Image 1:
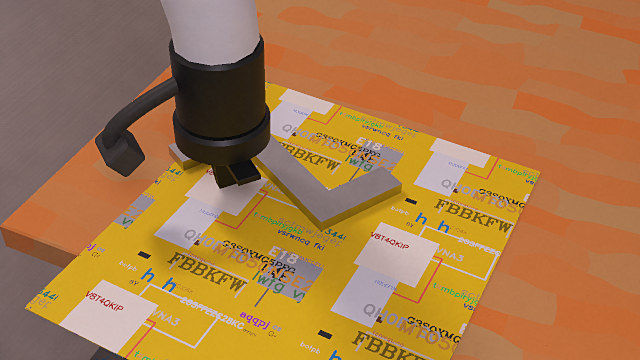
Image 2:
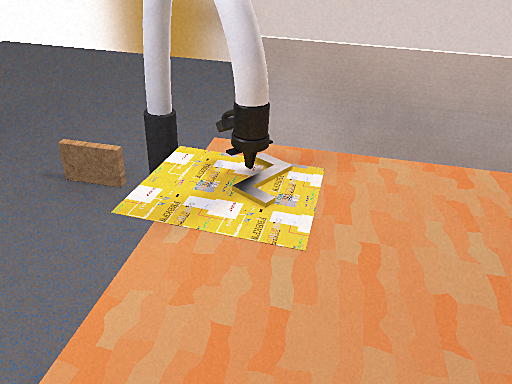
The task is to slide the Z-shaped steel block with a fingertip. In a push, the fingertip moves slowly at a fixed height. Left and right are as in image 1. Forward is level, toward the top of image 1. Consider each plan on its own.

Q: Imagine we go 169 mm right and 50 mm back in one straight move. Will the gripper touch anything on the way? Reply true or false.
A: true

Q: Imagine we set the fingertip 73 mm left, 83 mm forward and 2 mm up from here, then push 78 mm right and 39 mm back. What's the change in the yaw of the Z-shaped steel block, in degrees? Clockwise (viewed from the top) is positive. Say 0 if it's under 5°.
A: 0

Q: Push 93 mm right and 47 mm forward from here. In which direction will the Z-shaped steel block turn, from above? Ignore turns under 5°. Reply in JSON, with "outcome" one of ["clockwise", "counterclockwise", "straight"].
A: {"outcome": "clockwise"}

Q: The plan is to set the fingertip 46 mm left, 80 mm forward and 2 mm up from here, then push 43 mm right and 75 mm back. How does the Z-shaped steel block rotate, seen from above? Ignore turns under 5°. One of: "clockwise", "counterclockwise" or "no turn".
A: counterclockwise

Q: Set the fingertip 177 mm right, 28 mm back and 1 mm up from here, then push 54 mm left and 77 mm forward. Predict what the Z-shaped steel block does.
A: It slides, and turns counterclockwise by about 20° (seen from above).

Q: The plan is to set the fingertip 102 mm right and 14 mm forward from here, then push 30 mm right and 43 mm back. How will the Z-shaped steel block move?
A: It slides, and turns clockwise by about 10° (seen from above).
